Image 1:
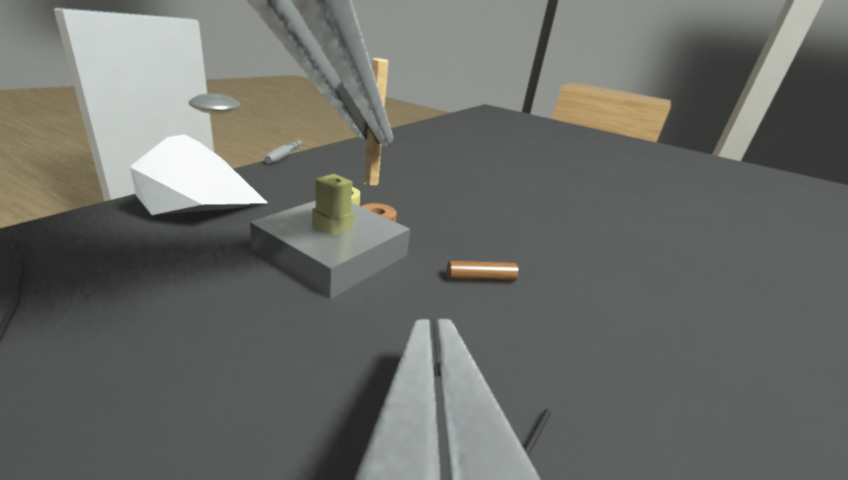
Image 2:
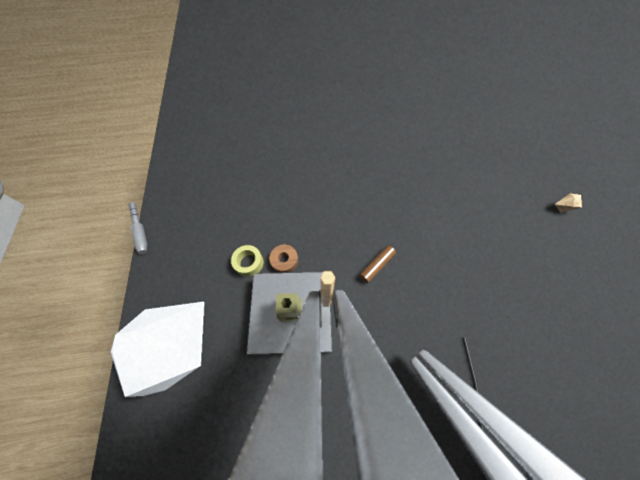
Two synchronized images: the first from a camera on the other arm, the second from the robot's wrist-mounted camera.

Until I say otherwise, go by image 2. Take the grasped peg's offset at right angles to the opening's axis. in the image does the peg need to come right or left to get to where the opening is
left
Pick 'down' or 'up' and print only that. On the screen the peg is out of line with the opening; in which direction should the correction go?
up
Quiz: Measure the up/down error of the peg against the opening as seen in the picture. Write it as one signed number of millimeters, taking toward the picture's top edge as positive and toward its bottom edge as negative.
-1.4 mm
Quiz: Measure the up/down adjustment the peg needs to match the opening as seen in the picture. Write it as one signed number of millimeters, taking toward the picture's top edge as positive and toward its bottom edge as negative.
+1.4 mm
